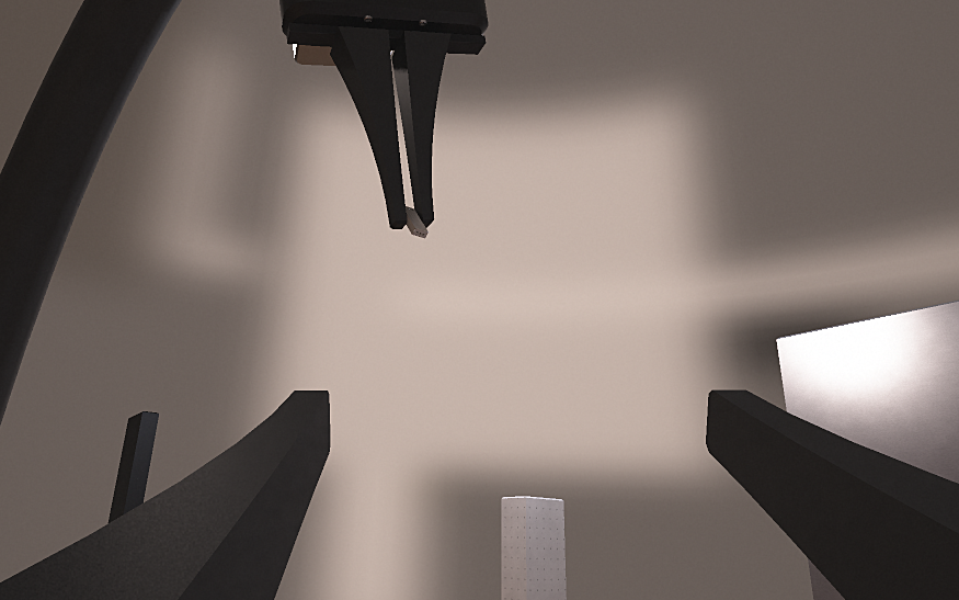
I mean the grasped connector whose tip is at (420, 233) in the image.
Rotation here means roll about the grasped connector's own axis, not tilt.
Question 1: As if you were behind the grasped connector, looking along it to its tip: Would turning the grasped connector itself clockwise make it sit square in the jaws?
Yes

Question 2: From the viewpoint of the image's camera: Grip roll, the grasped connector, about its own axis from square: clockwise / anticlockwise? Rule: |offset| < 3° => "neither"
Clockwise

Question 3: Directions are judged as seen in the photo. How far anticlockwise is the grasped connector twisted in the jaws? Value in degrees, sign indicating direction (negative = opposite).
-21

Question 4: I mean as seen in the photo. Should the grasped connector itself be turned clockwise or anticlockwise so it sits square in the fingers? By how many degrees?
21° anticlockwise
